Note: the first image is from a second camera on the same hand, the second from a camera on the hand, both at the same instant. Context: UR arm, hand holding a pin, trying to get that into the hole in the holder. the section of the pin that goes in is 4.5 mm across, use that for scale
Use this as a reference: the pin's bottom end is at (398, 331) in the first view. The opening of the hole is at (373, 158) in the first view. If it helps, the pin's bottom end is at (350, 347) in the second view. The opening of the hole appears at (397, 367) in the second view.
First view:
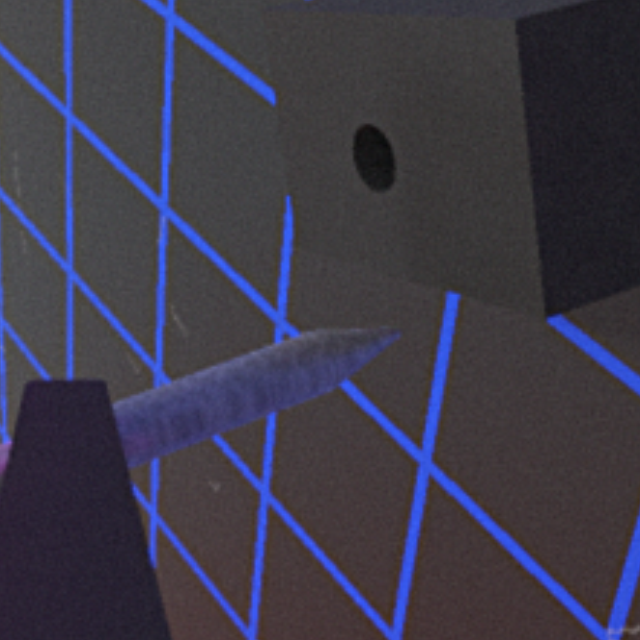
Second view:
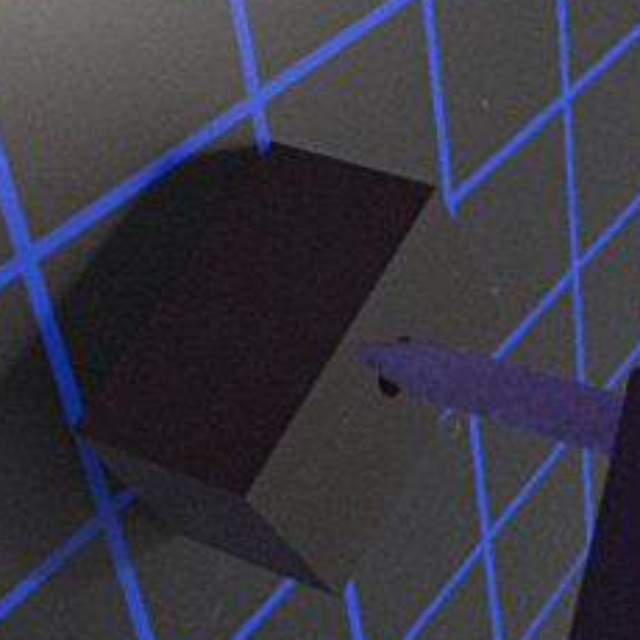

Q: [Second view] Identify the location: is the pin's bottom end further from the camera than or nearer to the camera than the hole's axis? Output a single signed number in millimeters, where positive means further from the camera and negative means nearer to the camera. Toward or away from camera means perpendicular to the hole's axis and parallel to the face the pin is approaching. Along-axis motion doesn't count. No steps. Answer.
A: -12.7
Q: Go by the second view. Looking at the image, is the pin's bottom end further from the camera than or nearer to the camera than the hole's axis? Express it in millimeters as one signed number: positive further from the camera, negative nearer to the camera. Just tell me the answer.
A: -12.7
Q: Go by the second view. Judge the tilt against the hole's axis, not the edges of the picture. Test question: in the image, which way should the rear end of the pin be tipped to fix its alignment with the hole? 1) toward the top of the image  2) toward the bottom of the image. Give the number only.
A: 2
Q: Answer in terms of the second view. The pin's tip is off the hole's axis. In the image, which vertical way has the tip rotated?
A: Down
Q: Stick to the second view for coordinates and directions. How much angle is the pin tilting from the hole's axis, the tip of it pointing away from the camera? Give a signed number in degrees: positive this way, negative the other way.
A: 2
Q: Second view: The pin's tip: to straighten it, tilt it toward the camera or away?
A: Toward, by 2°.
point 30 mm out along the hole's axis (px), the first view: (8, 264)
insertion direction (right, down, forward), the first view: [0.89, -0.26, 0.38]
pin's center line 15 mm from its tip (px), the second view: (519, 396)
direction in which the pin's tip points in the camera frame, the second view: [-0.91, -0.22, 0.37]
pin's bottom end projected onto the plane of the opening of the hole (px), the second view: (319, 337)
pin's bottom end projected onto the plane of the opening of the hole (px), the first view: (429, 320)
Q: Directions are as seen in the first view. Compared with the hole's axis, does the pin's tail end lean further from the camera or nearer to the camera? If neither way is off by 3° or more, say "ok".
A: ok
